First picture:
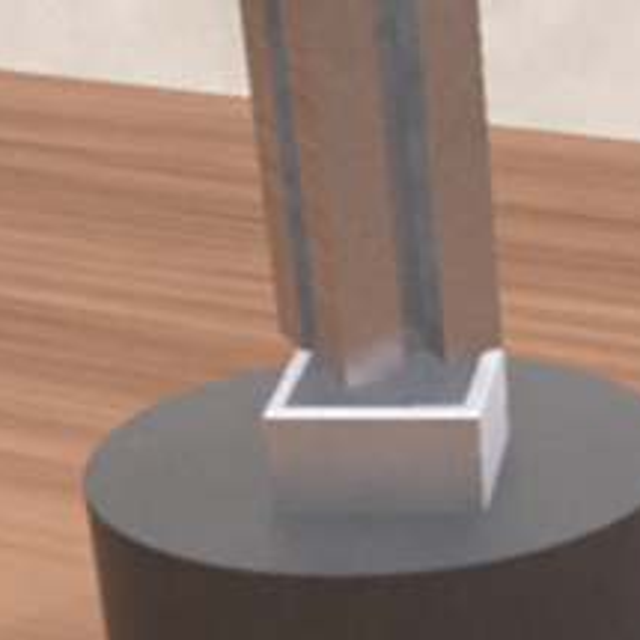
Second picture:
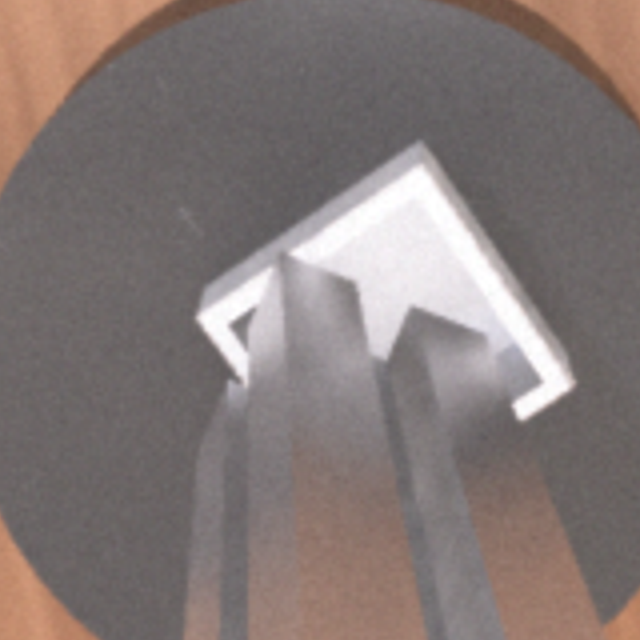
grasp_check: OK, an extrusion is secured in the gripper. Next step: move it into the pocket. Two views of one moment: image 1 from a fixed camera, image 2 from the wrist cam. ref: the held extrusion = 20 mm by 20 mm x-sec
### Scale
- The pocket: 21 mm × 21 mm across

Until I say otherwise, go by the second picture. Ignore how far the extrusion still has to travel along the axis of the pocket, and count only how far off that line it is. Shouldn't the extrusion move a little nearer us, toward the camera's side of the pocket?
Yes
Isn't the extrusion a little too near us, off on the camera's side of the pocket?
No
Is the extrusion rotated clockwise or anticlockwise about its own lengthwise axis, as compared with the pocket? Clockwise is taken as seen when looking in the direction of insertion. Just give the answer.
Anticlockwise
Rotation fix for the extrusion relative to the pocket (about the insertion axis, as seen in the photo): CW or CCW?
CW
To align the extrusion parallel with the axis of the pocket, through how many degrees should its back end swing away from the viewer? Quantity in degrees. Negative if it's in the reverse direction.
1
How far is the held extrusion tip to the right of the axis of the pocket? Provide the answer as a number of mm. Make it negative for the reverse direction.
-4.0
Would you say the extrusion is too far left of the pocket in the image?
Yes
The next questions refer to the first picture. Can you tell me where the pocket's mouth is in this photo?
(386, 375)
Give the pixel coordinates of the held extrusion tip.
(389, 340)
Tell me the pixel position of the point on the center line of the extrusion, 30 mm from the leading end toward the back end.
(364, 80)
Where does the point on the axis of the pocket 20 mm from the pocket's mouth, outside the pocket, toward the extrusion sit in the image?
(373, 201)
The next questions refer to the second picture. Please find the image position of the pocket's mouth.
(386, 353)
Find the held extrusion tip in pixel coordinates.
(341, 393)
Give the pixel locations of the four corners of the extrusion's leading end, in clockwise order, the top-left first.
(279, 250), (486, 334), (400, 530), (197, 453)
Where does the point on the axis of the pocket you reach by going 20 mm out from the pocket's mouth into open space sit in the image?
(386, 415)
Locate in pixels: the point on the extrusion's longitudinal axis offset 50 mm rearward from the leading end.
(365, 567)
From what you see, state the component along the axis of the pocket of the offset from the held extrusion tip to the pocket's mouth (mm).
2.3 mm
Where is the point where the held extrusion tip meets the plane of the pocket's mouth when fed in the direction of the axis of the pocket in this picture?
(341, 386)
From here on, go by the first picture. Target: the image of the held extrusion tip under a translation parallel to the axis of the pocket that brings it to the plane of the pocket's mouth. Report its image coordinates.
(391, 360)
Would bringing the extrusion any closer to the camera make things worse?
No
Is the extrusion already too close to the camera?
No
